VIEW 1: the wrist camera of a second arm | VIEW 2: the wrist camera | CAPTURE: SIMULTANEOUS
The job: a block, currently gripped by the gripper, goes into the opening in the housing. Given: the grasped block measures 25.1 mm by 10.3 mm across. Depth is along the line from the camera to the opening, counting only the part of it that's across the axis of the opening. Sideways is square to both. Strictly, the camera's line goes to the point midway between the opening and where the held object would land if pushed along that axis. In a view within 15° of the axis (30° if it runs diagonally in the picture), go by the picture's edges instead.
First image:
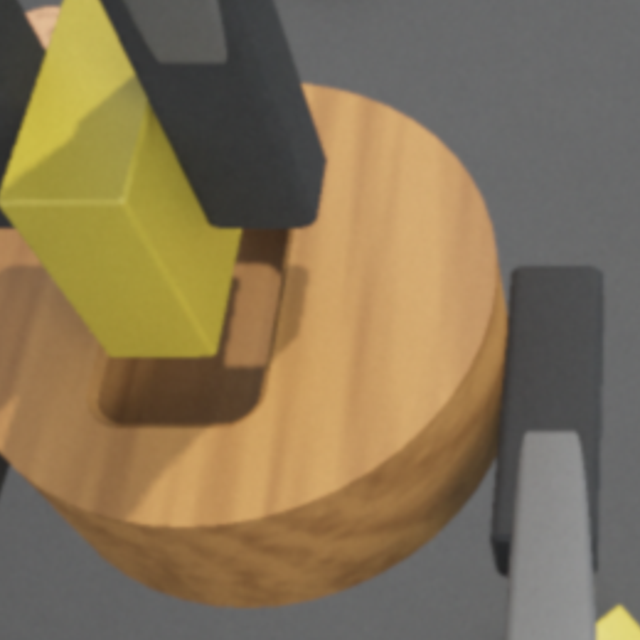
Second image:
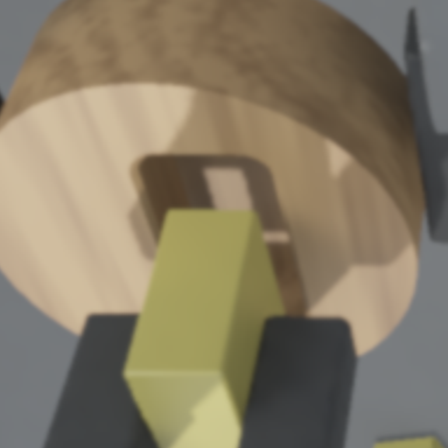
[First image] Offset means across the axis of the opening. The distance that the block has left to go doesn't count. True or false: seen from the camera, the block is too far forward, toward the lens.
False
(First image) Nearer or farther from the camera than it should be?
farther
